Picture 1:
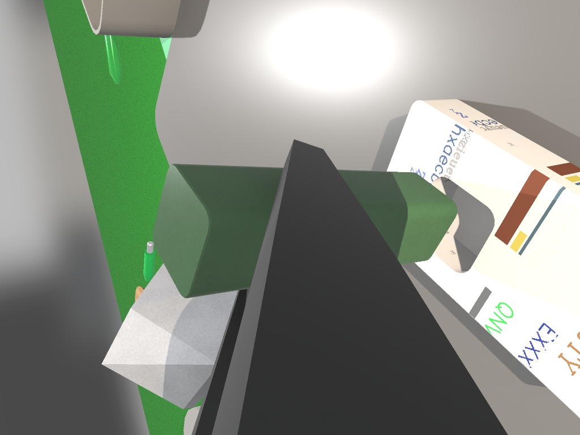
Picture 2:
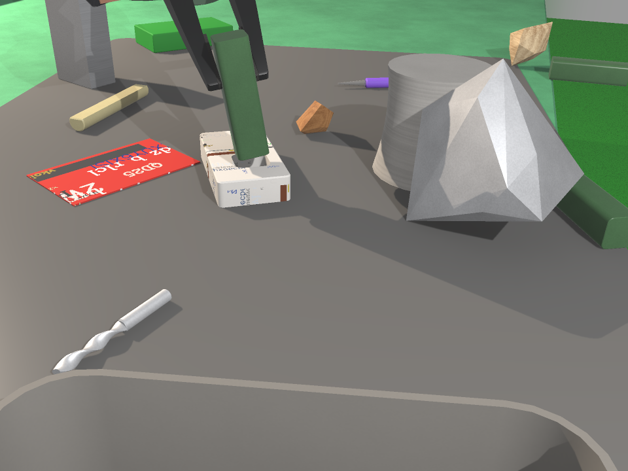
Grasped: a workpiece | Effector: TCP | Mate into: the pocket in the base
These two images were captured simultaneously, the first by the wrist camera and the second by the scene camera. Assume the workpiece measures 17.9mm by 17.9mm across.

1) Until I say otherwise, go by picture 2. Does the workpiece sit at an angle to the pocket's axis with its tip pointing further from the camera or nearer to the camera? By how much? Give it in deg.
further, 1°
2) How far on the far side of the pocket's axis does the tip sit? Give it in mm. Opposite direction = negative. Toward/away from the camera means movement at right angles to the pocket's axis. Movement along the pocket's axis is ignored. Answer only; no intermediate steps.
-5
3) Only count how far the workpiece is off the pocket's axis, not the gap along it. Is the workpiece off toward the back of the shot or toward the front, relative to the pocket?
Toward the front
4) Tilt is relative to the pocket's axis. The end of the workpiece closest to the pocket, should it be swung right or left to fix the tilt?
It should be swung left.
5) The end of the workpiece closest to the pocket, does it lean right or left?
It leans right.
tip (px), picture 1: [418, 216]
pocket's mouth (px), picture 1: [450, 224]
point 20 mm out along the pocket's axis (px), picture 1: [394, 239]
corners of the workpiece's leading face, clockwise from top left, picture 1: [410, 167], [462, 207], [426, 265], [380, 223]
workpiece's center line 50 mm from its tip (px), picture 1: [253, 225]
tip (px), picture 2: [251, 152]
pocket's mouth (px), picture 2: [250, 159]
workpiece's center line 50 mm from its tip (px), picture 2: [234, 64]
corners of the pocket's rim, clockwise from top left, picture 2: [230, 154], [264, 151], [271, 165], [236, 168]
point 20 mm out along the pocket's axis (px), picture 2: [249, 126]
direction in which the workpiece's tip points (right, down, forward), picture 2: [0.13, 0.84, 0.52]
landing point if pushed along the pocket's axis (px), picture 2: [251, 163]
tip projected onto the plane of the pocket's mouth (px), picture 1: [436, 212]
